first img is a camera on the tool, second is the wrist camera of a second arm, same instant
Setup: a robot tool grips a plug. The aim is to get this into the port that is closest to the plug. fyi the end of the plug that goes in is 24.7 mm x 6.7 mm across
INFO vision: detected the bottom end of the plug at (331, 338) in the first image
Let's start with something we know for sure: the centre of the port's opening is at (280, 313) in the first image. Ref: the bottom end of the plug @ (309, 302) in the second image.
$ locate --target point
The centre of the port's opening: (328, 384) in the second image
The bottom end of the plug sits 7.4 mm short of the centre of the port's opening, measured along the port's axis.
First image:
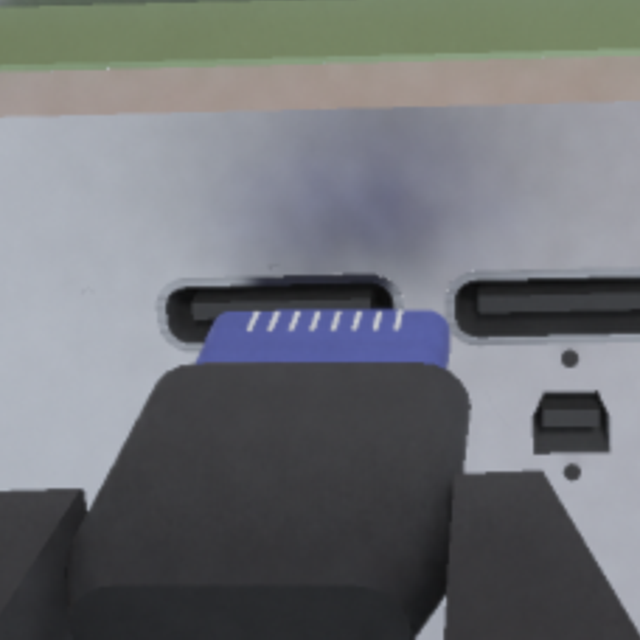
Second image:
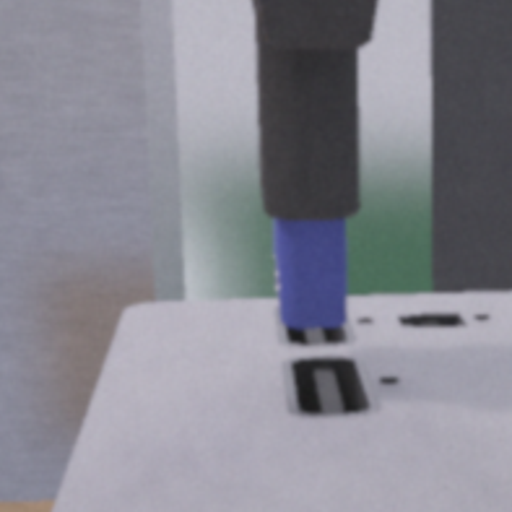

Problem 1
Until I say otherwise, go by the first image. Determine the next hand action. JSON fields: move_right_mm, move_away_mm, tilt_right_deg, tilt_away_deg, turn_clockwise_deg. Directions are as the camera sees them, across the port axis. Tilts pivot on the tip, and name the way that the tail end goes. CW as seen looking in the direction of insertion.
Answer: {"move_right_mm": -6.0, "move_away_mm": 3.6, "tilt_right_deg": 2, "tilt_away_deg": -1, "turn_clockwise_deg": 0}
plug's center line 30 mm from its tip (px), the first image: (265, 547)
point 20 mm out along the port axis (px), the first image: (240, 427)
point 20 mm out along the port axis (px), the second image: (324, 192)
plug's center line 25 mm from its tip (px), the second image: (304, 64)
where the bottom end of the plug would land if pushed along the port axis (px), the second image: (311, 369)
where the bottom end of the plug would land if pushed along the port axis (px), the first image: (341, 300)
